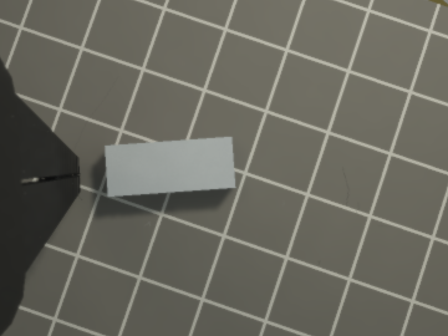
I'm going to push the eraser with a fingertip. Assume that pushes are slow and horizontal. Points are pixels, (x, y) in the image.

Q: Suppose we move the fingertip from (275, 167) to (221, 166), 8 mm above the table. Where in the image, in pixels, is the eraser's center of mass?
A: (171, 166)

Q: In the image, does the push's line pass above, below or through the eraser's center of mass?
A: Through it

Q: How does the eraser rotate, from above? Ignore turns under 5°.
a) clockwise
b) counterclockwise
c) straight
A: c
